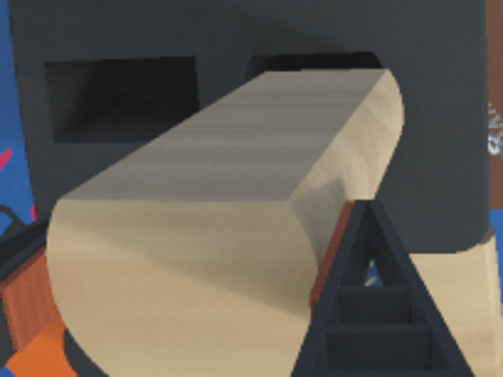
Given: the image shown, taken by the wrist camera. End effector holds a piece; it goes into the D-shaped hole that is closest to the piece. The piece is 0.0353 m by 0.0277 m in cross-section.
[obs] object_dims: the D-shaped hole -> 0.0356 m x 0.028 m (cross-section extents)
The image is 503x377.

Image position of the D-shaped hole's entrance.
(314, 95)
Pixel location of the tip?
(328, 112)
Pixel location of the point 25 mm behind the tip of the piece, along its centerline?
(306, 136)
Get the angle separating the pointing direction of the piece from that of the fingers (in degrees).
3
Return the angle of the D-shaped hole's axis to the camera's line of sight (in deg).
16
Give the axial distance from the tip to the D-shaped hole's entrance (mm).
4
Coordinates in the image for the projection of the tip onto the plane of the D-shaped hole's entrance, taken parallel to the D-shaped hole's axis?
(330, 108)
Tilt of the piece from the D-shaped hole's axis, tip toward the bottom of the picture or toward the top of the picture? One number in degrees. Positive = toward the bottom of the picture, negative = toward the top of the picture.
2
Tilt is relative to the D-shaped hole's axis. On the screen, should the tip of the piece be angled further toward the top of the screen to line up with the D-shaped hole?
Yes
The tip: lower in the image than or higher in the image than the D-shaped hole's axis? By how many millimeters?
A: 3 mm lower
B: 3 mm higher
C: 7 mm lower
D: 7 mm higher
A
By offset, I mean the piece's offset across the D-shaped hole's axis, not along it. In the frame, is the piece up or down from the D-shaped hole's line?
It's down from the line in the frame.
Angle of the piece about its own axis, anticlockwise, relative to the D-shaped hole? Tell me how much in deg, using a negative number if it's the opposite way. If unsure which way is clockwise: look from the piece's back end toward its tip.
0
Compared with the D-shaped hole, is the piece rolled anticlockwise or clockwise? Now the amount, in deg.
0 degrees
